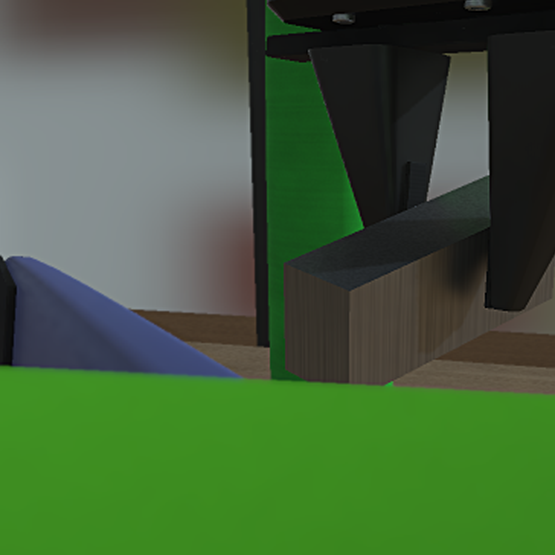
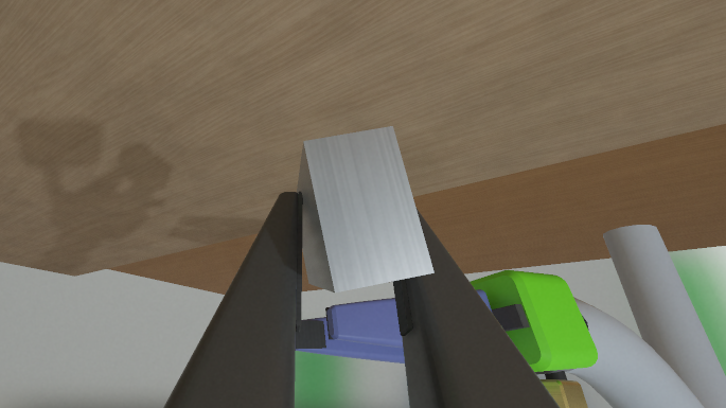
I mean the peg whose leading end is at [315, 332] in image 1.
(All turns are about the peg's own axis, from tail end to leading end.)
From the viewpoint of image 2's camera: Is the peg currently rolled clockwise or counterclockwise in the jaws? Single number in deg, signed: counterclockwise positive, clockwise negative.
12.7

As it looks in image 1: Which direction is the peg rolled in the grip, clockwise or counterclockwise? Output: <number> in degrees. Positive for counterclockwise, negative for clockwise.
-12.7

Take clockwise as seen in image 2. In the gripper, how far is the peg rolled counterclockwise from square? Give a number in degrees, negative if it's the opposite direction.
12.7

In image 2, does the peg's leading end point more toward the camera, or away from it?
away
